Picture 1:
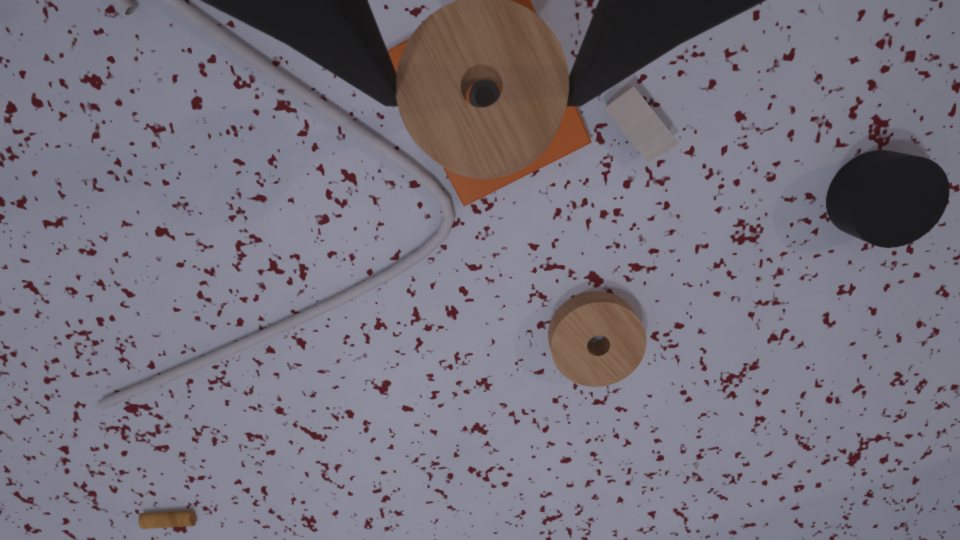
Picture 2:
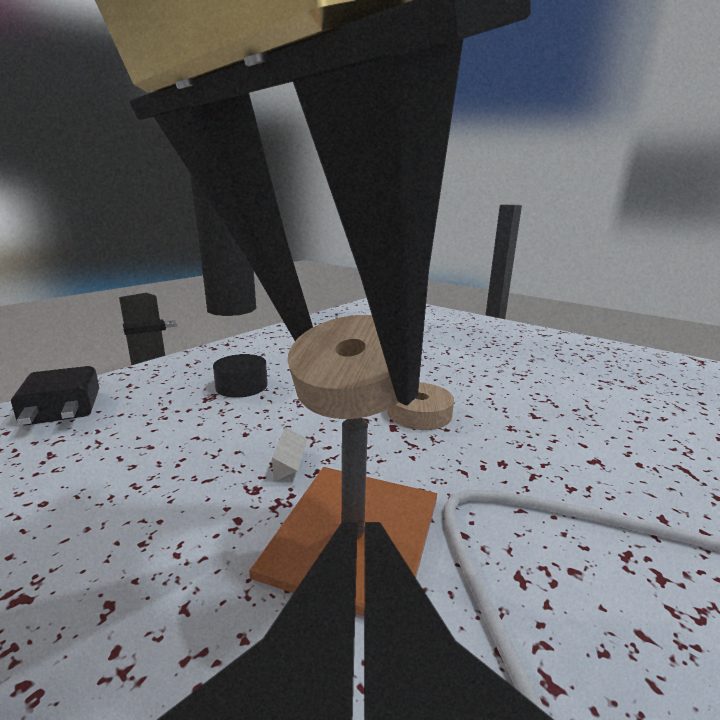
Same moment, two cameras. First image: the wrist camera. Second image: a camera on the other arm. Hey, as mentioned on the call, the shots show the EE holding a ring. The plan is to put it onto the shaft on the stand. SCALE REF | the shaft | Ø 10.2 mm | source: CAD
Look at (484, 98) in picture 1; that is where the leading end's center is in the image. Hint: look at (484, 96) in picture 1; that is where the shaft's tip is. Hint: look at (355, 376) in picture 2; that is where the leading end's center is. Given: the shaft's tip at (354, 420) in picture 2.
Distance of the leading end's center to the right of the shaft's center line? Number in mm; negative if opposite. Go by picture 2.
0

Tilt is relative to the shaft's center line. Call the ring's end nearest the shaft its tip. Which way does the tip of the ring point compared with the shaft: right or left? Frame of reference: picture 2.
Right

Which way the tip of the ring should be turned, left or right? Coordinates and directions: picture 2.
It should be turned to the left.

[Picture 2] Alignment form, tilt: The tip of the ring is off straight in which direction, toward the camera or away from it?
The tip is off straight by 14° away from the camera.

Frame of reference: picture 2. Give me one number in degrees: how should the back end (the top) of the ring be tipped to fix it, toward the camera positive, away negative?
-14°
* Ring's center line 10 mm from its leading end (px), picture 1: (482, 89)
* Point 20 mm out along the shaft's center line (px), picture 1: (484, 99)
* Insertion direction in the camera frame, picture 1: [0.00, -0.35, 0.94]
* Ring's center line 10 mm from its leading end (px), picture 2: (351, 355)
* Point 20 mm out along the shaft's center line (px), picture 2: (355, 373)
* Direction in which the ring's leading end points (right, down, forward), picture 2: [0.12, 0.81, 0.57]
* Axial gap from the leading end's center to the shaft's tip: 19 mm
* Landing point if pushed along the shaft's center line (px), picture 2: (354, 420)
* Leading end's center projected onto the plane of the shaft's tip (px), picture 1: (484, 96)

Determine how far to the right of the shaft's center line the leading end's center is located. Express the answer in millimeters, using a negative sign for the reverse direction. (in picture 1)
0
